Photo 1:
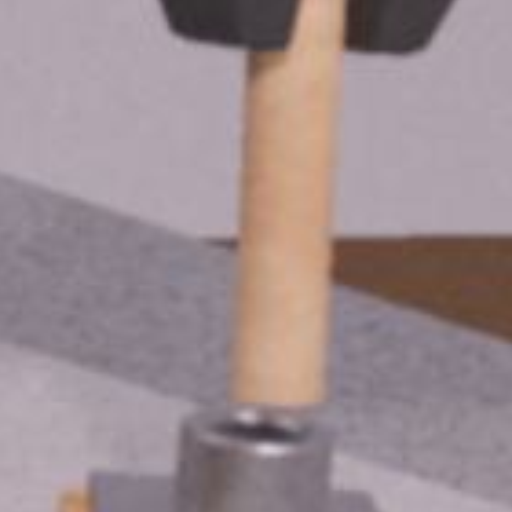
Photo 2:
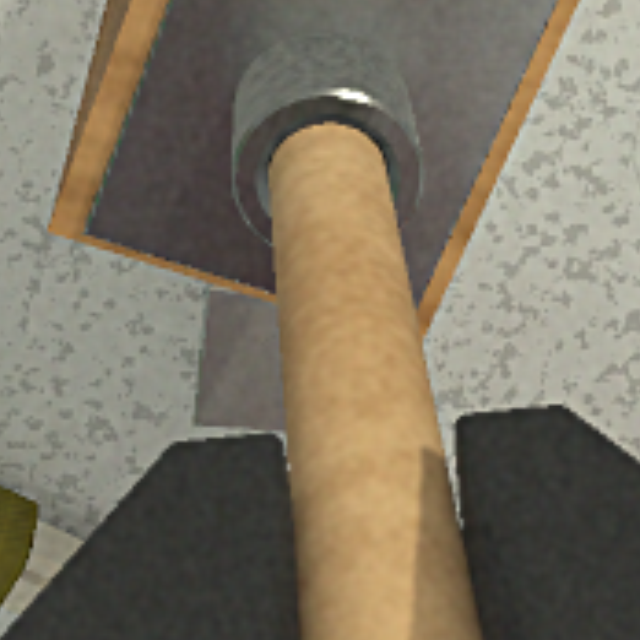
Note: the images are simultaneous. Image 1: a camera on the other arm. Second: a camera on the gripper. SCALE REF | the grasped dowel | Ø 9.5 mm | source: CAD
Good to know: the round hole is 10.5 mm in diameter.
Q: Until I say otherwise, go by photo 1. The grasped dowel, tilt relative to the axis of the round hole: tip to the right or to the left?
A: Right
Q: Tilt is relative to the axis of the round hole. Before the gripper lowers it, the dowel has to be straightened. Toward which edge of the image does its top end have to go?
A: Right
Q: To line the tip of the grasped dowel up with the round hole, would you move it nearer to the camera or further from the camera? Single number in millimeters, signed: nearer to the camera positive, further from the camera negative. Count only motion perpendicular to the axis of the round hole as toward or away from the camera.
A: -2.3
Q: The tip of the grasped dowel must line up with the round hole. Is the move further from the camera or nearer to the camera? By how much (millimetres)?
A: Further, 2.3 mm
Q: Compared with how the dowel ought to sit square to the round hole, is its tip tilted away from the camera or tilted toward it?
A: Toward it
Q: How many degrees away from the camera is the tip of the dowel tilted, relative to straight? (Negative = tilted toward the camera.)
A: -2°
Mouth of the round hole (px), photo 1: (257,426)
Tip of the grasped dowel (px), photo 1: (276,395)
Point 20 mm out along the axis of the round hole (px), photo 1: (276,241)
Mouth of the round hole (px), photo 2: (327,179)
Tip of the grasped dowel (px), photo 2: (327,175)
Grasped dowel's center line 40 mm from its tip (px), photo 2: (382,576)
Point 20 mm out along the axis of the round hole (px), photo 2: (340,322)
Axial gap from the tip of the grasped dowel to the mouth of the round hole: 4.2 mm
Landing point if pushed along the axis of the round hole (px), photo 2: (324,149)
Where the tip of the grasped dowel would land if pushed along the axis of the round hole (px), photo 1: (272,434)
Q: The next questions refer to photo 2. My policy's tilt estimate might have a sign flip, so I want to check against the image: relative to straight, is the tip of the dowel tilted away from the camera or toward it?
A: The tip is tilted toward the camera.
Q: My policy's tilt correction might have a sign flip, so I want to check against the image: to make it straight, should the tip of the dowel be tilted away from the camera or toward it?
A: The tip should be tilted away from the camera.
